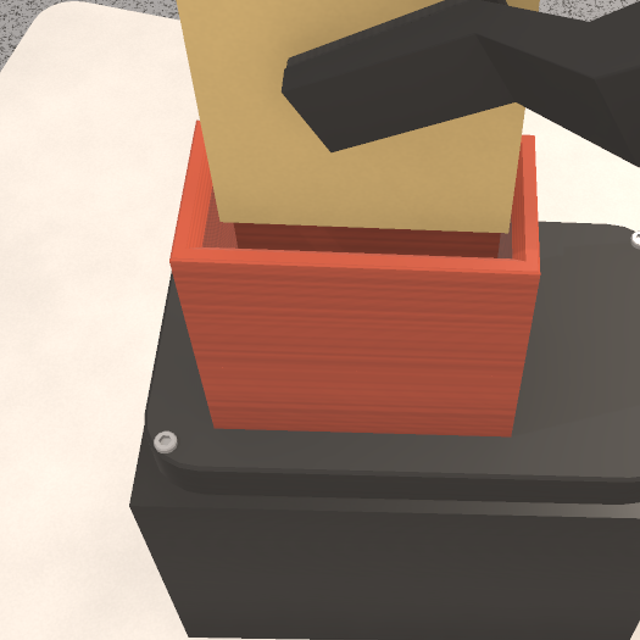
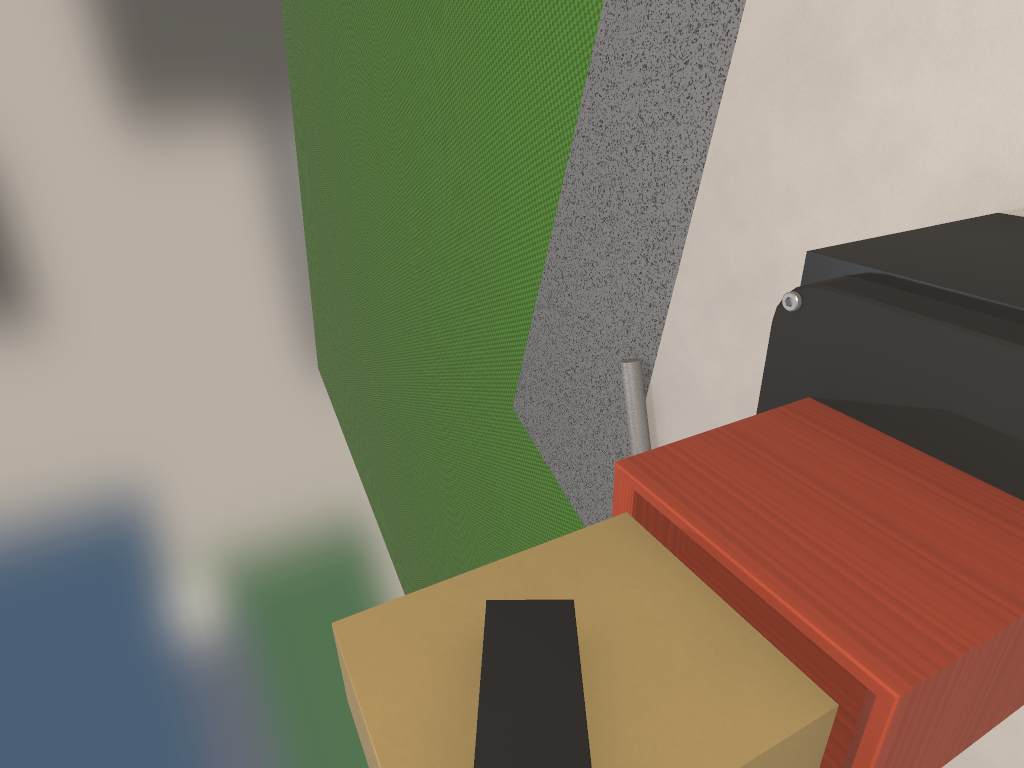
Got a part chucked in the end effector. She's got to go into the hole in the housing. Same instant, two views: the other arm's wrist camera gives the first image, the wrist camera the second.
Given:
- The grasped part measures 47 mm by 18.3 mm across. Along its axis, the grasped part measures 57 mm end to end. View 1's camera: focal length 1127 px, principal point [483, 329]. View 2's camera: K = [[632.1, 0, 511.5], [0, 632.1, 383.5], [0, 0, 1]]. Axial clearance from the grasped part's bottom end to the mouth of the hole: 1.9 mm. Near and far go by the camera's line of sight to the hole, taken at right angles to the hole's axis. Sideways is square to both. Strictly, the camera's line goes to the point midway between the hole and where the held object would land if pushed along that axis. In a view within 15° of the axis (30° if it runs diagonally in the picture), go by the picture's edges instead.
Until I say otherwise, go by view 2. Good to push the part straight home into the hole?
Yes. It's lined up and straight, so slide it straight in.
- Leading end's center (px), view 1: [368, 186]
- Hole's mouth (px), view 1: [361, 193]
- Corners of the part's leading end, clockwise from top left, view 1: [233, 139], [506, 151], [508, 233], [220, 222]
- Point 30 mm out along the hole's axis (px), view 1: [357, 59]
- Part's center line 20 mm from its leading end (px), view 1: [366, 99]
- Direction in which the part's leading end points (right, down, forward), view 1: [-0.07, 0.56, 0.83]
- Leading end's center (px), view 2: [707, 630]
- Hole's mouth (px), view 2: [711, 622]
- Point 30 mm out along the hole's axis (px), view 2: [563, 695]
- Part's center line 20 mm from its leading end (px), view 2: [610, 679]
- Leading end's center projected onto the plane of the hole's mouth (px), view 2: [716, 626]
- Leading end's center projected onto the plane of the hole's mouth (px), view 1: [368, 193]

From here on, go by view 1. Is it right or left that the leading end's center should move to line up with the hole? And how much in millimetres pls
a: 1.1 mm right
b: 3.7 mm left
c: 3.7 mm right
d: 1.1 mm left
d
